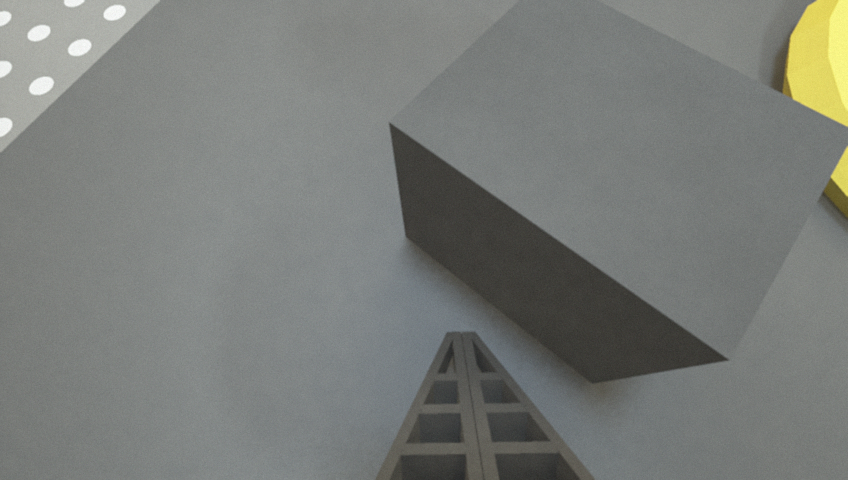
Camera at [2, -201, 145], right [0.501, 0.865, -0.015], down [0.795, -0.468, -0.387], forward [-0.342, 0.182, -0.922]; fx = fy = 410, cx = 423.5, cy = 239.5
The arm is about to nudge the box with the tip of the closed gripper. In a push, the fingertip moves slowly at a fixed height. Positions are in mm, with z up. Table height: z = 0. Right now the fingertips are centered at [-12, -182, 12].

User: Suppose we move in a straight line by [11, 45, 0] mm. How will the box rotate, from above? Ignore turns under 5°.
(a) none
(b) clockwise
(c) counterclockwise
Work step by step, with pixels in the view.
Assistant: The push goes from [460, 339] to [593, 298].
In the view, it goes mostly right.
The center of mass is at [571, 197]. Projected to the push's height, it's at [552, 227].
The push's line passes below the center of mass.
Pushing right, below the center of mass, turns it counterclockwise.
Answer: c

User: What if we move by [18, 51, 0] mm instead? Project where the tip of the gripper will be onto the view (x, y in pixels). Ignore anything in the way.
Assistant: [623, 307]

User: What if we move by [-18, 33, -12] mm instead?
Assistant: [508, 258]
